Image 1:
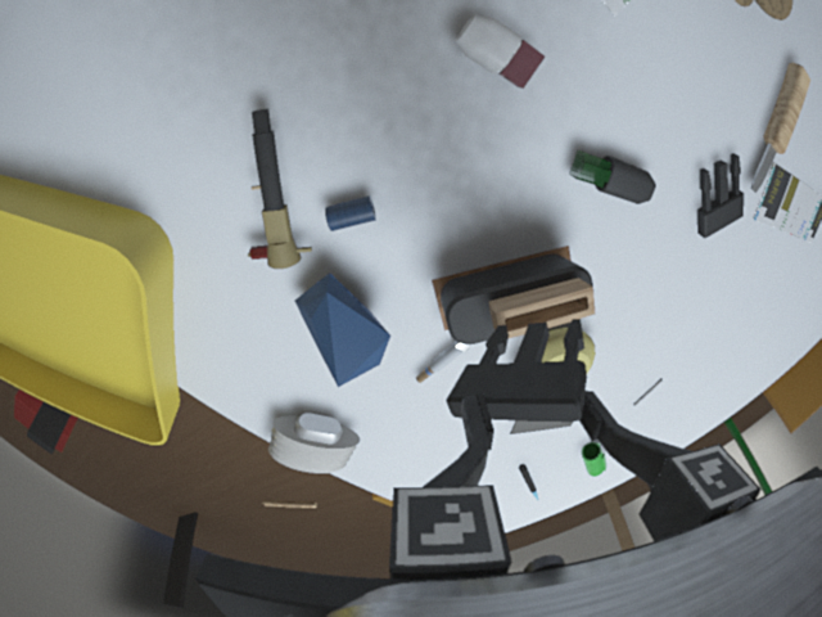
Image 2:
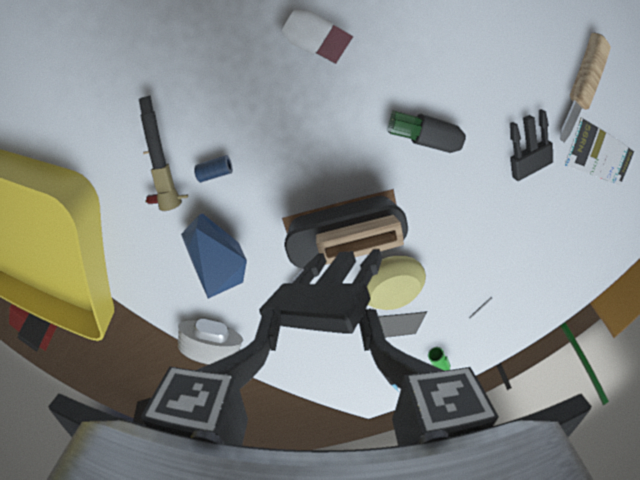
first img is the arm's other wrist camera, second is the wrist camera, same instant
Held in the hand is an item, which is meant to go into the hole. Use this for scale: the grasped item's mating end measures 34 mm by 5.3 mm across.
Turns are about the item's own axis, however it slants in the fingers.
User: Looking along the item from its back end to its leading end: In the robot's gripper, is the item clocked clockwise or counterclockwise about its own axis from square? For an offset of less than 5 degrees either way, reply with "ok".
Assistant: counterclockwise
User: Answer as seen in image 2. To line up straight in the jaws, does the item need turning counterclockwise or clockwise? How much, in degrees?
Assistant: clockwise, 22.7 degrees
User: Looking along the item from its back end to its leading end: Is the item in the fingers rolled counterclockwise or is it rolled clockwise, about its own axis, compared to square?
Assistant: counterclockwise
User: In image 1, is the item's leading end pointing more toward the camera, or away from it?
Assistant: away
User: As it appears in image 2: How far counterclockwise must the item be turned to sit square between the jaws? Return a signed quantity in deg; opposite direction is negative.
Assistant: -22.7
